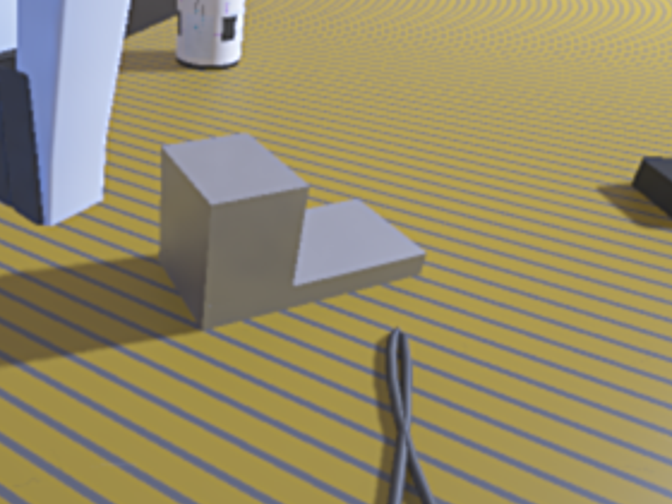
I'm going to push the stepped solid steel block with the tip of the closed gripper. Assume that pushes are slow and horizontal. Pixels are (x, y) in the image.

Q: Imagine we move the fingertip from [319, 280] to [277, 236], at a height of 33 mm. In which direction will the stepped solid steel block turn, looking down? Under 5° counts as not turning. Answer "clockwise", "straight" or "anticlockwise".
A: straight
